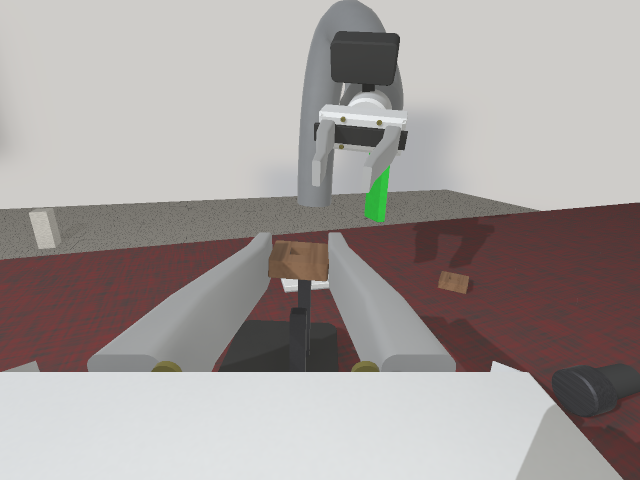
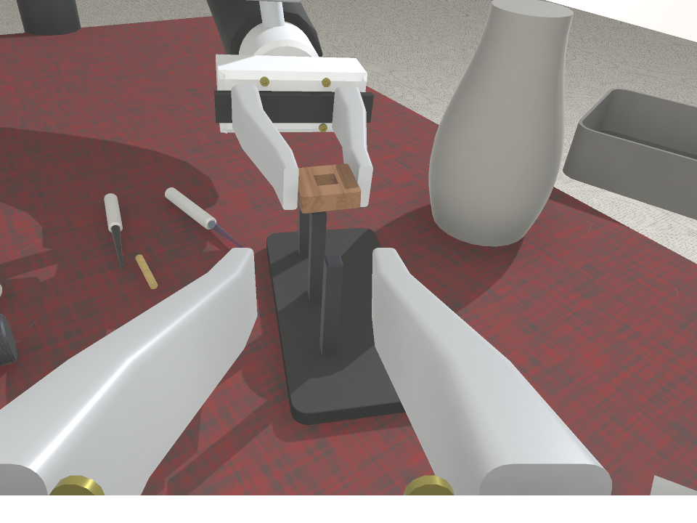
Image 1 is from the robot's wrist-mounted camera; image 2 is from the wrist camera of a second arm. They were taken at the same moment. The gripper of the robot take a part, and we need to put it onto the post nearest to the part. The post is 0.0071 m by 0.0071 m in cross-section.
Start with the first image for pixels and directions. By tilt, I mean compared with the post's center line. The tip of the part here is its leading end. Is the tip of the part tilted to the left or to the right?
The tip is tilted to the left.
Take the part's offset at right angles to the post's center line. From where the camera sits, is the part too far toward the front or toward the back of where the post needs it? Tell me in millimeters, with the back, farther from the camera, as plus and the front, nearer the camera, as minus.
+13 mm
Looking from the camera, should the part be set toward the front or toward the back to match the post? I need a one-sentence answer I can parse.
It should be set toward the front.
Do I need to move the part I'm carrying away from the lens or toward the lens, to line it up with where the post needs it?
I need to move it toward the lens.
